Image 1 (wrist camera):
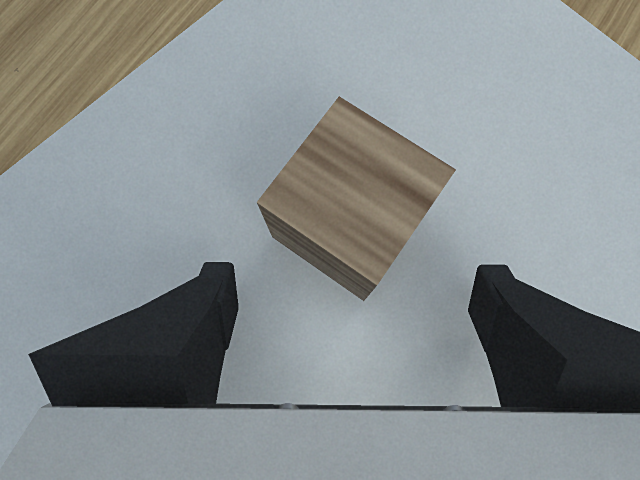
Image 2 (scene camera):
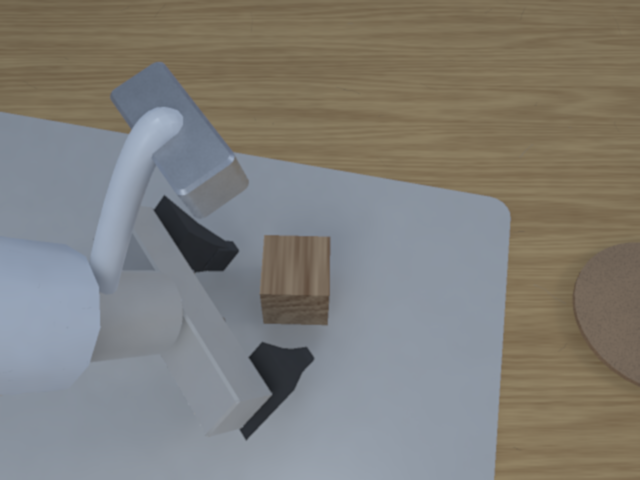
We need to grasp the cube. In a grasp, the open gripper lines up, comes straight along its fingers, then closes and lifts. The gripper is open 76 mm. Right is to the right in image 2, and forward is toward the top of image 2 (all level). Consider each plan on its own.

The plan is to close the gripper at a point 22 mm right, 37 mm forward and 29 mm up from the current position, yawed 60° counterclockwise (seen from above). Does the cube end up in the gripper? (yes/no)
yes

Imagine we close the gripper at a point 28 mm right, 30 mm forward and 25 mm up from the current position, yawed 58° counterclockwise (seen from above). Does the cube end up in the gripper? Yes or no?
Yes

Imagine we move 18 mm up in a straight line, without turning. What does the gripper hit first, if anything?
Nothing

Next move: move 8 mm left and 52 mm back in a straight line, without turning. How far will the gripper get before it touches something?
All the way

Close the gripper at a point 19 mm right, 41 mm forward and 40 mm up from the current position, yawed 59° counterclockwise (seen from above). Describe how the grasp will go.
The fingers miss it, and close on air.

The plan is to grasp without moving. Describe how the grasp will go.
It slips out as the fingers close.

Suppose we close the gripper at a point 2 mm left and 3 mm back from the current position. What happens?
It slips out as the fingers close.

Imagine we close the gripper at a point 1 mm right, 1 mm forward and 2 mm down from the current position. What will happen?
It slips out as the fingers close.

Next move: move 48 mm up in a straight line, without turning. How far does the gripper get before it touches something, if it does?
All the way

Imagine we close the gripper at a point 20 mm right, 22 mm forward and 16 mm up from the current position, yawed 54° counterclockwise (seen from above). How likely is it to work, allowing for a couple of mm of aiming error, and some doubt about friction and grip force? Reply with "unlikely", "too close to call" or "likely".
likely

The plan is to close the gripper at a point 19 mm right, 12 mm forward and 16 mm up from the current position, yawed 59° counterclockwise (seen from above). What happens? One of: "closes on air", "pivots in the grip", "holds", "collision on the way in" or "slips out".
holds

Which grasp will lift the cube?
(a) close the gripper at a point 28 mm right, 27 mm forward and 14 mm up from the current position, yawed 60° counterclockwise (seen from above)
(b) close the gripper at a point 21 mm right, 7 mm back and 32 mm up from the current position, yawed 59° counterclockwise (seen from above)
(a)
